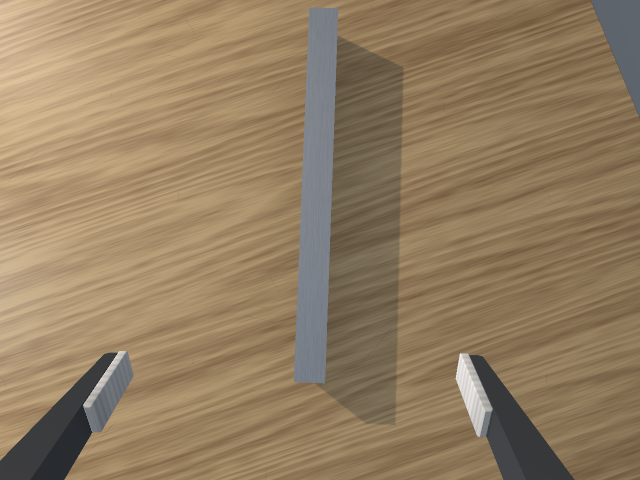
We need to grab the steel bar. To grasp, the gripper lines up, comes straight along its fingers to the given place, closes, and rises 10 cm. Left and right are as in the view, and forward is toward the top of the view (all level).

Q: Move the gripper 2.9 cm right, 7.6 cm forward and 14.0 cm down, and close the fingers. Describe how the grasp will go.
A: It's held firmly, and lifts cleanly.
